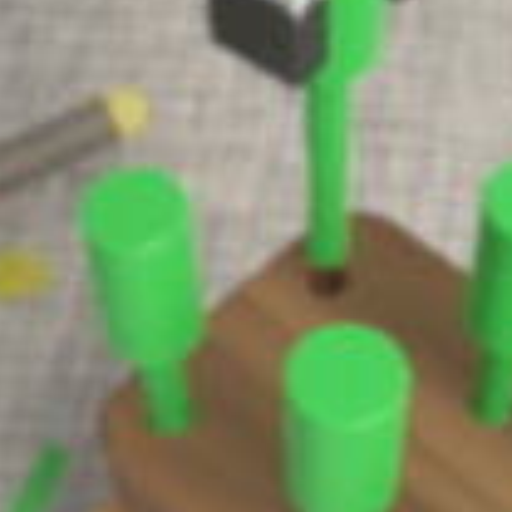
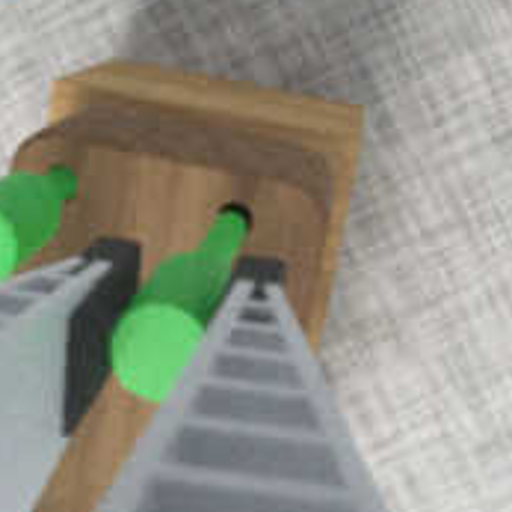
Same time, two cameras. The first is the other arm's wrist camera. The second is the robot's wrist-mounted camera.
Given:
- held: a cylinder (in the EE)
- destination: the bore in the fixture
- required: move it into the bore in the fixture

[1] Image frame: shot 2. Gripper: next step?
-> It's lined up and straight, so slide it straight in.
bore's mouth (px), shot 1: (326, 279)
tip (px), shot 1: (326, 251)
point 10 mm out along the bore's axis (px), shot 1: (326, 244)
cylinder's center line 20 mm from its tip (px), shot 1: (327, 175)
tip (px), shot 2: (229, 228)
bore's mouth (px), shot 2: (234, 219)
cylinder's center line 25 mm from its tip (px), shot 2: (212, 259)
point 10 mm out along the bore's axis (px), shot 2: (228, 230)
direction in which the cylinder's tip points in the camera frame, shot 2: [0.06, -0.20, 0.98]
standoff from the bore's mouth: 8.1 mm
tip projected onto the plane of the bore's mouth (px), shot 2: (234, 219)
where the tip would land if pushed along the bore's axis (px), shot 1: (326, 279)
